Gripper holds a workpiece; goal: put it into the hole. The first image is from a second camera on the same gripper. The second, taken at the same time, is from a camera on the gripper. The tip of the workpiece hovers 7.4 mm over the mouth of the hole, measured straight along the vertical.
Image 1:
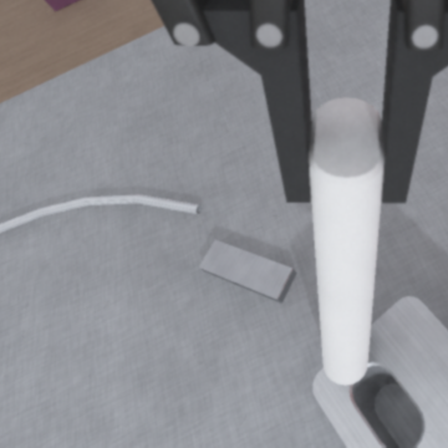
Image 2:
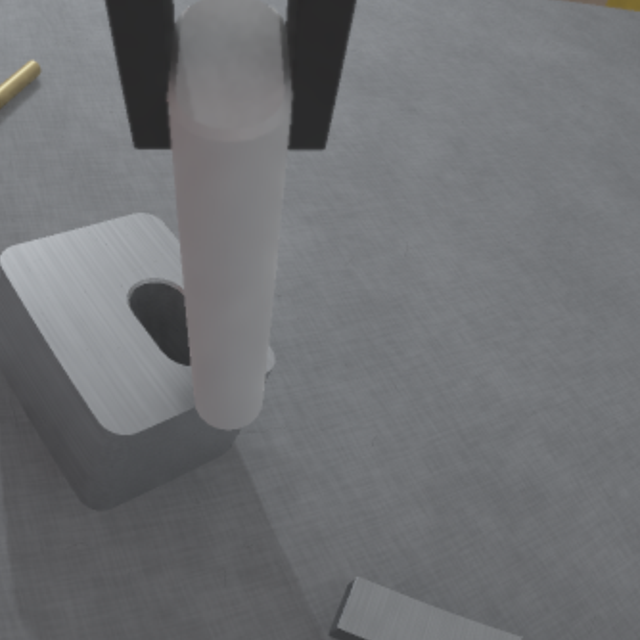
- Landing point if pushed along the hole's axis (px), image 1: (349, 348)
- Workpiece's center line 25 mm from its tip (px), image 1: (345, 314)
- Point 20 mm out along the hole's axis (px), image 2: (189, 276)
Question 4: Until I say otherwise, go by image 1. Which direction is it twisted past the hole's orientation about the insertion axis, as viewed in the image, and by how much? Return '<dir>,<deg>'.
clockwise,36.0
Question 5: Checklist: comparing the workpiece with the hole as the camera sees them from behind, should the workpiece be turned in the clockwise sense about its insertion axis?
No
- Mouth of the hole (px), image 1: (385, 406)
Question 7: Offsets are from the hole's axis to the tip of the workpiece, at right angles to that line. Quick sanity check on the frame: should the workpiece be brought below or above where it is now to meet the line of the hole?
Below
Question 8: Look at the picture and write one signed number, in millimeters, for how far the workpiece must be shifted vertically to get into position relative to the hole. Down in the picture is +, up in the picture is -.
+22.9 mm
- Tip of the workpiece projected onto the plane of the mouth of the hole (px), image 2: (222, 389)
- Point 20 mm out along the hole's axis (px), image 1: (375, 399)
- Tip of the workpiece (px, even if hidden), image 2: (228, 374)
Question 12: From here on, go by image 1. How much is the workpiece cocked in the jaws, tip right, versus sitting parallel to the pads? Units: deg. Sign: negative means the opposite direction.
0.0
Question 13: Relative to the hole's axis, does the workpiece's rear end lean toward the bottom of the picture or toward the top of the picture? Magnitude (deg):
12.5° up
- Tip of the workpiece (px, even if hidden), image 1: (345, 344)
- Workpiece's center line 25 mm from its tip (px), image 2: (228, 334)
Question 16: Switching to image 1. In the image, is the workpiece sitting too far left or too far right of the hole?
Left
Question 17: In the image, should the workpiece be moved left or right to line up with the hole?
Right
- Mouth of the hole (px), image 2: (174, 320)
